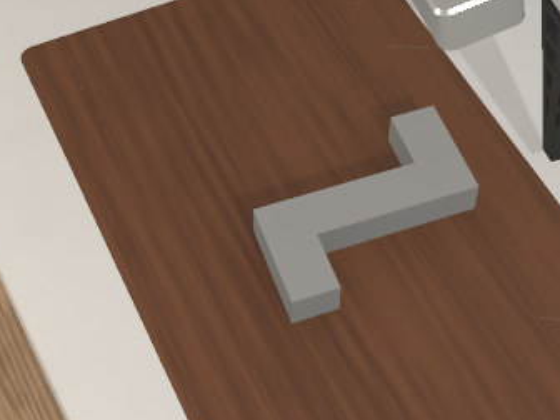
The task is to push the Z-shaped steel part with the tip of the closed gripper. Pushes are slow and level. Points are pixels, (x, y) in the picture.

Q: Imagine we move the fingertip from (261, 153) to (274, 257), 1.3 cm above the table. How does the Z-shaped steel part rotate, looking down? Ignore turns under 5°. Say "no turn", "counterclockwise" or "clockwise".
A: counterclockwise
